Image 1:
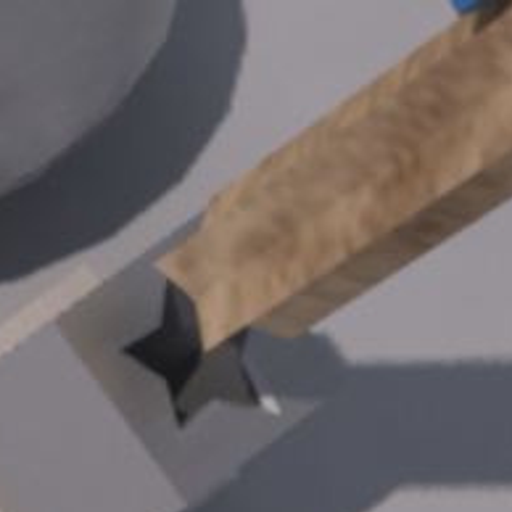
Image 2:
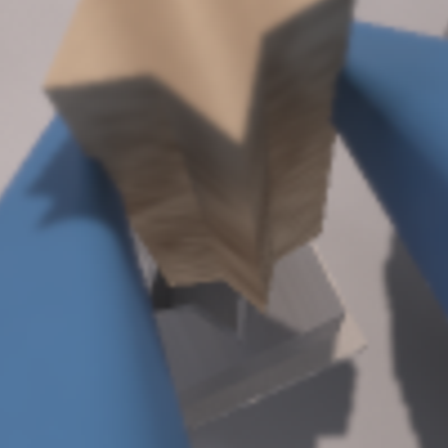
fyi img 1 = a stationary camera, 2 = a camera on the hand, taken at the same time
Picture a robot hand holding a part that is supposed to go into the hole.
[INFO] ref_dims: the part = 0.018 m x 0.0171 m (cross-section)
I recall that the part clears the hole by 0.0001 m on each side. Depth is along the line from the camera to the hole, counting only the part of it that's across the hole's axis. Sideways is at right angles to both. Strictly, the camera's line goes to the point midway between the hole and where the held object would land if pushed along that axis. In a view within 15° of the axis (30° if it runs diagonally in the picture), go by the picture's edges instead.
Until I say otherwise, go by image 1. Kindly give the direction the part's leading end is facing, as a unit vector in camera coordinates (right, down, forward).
[-0.31, 0.22, 0.92]
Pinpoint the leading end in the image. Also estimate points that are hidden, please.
(230, 279)
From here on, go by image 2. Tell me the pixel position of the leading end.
(236, 236)
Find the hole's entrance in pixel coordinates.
(200, 259)
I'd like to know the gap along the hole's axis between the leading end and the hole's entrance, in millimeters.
12 mm
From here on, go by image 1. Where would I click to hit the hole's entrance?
(201, 352)
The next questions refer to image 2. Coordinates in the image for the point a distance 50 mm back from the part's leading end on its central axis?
(218, 154)
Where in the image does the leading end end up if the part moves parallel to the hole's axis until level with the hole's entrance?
(239, 249)
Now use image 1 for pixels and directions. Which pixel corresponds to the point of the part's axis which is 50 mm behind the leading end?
(463, 120)
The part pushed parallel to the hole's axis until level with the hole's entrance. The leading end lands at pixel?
(182, 312)
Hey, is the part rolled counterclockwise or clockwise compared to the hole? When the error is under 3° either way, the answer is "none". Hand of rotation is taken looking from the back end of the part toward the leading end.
clockwise
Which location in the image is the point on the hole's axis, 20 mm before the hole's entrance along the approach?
(287, 295)
